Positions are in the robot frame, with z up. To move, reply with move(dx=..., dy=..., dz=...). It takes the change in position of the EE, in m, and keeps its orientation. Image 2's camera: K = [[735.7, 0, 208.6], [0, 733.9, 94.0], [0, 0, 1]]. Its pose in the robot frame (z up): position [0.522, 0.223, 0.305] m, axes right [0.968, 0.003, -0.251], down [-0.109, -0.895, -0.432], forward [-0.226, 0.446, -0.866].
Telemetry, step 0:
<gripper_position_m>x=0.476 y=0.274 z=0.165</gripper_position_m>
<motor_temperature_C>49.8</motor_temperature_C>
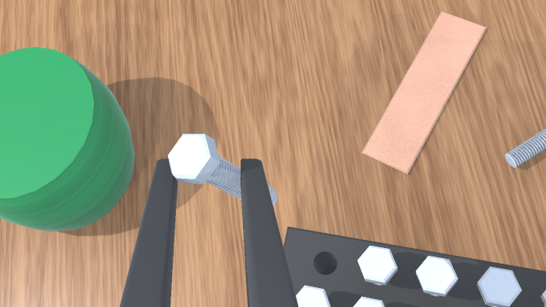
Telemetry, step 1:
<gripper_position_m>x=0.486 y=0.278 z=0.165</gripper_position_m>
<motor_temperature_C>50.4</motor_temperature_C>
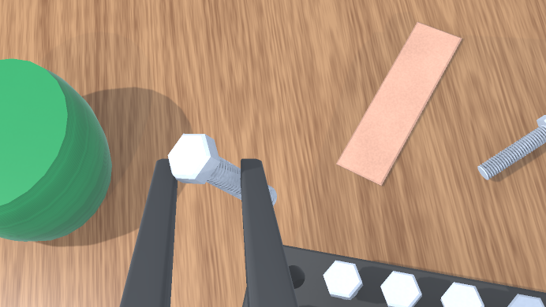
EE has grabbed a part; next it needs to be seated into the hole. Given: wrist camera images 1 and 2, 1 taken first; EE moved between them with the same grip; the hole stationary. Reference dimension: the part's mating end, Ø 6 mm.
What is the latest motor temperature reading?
50.4 C

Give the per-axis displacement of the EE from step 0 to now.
x=0.010 y=0.004 z=0.000

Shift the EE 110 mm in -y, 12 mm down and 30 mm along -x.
move(dx=-0.030, dy=-0.110, dz=-0.012)
